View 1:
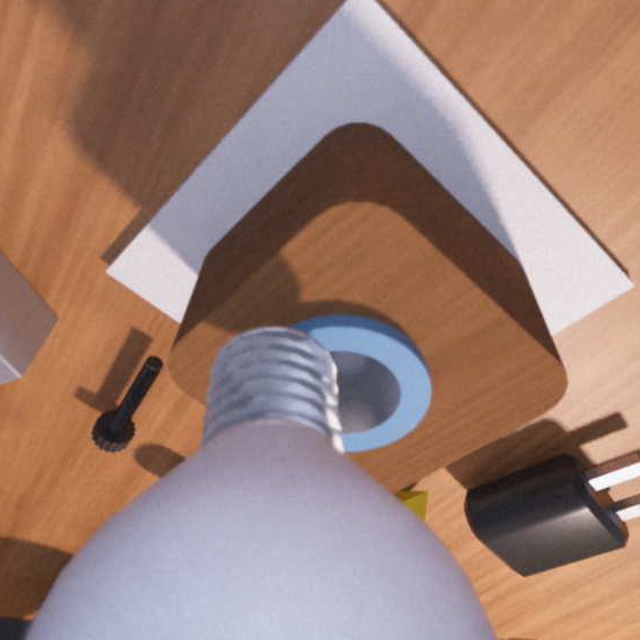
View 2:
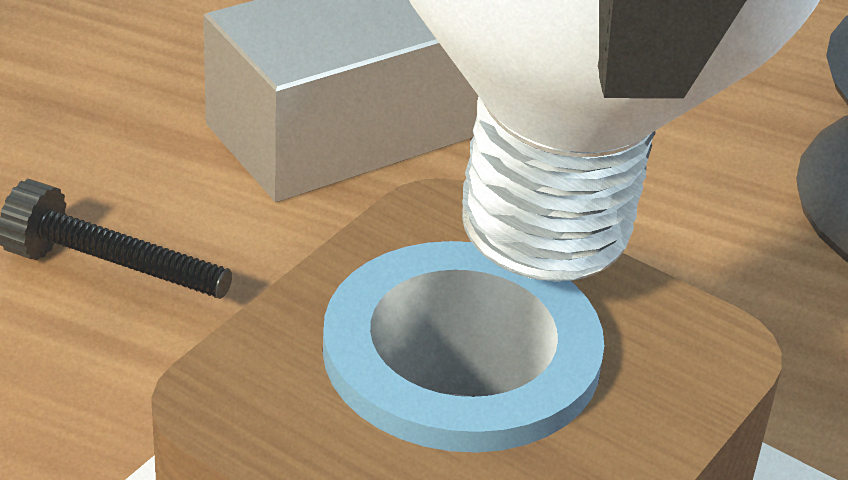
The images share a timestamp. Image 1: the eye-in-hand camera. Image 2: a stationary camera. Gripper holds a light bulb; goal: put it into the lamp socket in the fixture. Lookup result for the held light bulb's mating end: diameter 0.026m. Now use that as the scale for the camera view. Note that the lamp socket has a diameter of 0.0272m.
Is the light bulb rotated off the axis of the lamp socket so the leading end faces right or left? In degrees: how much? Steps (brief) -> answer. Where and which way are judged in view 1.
Leading end at [273, 371]
50 mm back along its center line: [266, 617]
If it were straight, that would be at [234, 621]
The difference has a component of 31.5 px right
At about 7.18 px/mm, that's 31.5 / 7.18 = 4.4 mm
Its tail end leans asin(4.4 / 50) = 5° that way, so its leading end points left
Answer: left, 5 deg
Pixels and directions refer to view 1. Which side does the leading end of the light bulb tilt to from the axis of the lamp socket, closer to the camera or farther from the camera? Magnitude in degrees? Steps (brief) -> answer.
If it were straight, the light bulb would be seen about 45° from end-on
It's seen about 43° from end-on
Its tail end leans 45 - 43 = 2° closer to the camera, so its leading end points farther from the camera
Answer: farther, 2 deg
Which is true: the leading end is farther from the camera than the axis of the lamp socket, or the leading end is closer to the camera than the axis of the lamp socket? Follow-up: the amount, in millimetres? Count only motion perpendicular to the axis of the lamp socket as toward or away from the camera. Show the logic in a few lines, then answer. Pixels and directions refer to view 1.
View 1: leading end at [273, 371], lamp socket at [341, 394]
View 2: leading end at [544, 224], lamp socket at [464, 330]
Let g be the gap along the axis, d the offset away from view 1's camera, and s the offset to the right in view 1
s ≈ -15.1 mm
In view 1 it looks -4.3 mm out along the axis: 0.72 g + 0.69 d + 0.05 s = -4.3
In view 2 it looks 10.4 mm across the axis (right is positive): -0.99 d + 0.16 s = 10.4
Solving: g = 7.5 mm, d = -12.9 mm
Answer: closer, 12.9 mm
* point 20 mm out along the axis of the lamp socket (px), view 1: [339, 466]
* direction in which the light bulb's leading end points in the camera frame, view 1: [-0.01, -0.58, 0.81]
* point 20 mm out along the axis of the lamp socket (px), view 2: [474, 222]
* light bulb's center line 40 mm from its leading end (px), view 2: [587, 8]
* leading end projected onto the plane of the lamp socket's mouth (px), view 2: [539, 262]
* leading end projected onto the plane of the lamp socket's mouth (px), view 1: [277, 347]
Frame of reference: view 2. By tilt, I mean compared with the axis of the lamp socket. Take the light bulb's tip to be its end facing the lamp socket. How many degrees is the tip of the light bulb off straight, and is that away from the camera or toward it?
5°, away from the camera
